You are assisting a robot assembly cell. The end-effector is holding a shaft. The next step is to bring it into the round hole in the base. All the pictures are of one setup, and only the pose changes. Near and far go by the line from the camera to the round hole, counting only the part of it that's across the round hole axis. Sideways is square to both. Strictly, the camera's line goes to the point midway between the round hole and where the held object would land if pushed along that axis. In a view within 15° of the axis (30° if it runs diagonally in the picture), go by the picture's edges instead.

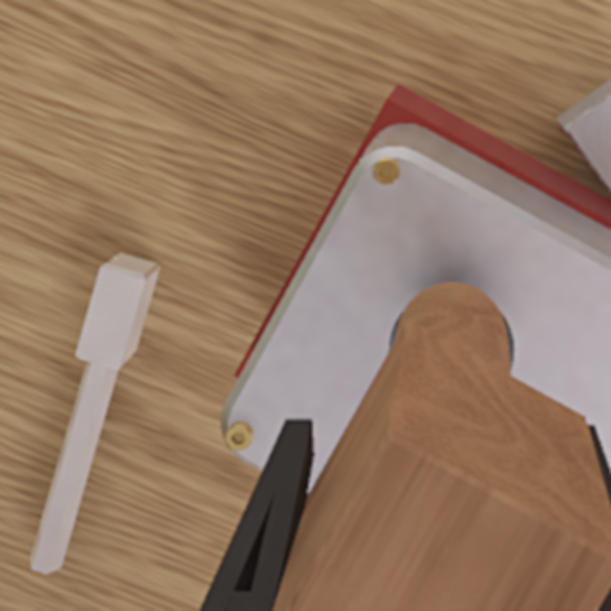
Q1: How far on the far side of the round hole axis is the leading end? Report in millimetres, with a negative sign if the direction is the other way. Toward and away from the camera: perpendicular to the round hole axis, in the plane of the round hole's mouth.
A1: -6.7

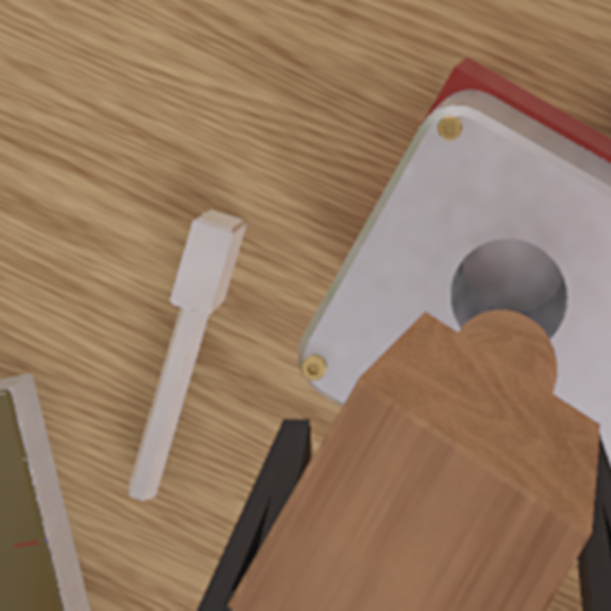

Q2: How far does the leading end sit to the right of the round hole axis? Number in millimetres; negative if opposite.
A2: 0.6

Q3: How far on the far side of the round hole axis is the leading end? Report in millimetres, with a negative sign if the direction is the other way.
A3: 4.3

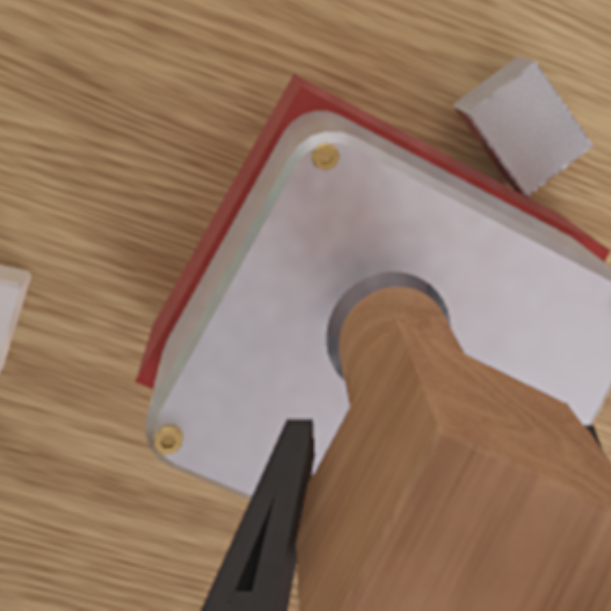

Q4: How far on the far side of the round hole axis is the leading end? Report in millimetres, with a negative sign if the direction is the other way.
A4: -3.2

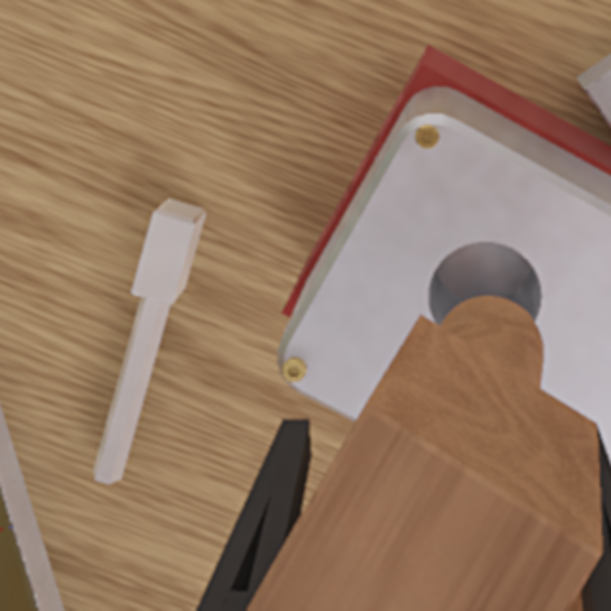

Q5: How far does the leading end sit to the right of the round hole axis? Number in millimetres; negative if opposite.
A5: 0.3

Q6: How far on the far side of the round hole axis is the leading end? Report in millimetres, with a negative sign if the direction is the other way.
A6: -2.5
